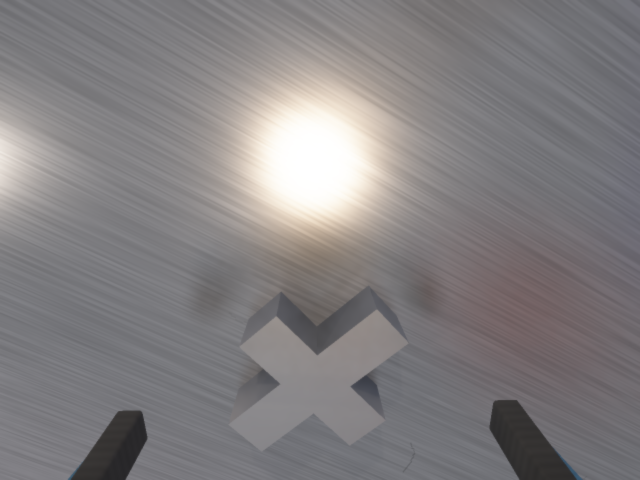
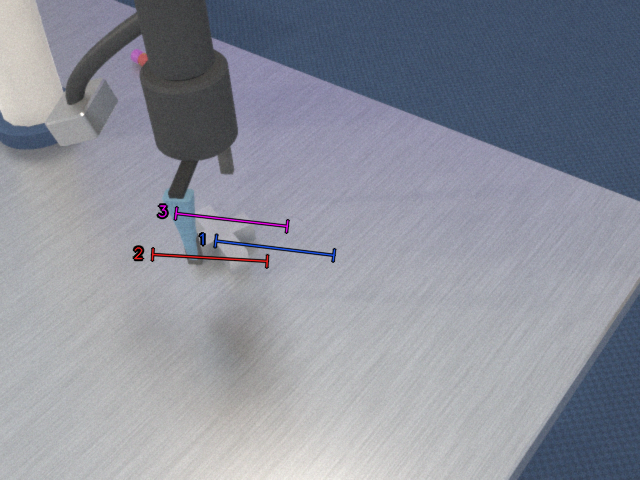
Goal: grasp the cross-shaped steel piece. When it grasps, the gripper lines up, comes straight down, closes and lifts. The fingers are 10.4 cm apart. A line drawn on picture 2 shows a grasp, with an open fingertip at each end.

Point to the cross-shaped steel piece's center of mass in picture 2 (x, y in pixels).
(220, 239)
